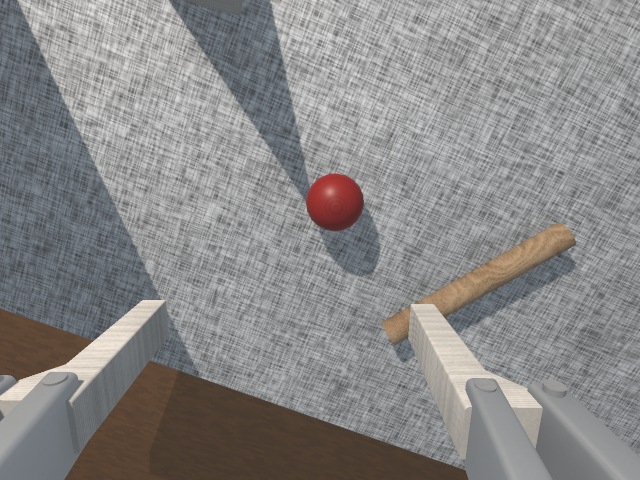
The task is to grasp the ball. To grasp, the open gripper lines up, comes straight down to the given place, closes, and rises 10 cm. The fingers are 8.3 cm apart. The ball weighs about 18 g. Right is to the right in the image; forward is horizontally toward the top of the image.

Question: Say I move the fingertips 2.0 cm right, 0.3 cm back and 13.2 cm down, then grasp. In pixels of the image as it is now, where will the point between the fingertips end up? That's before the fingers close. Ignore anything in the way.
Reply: [334, 234]

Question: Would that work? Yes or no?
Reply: No
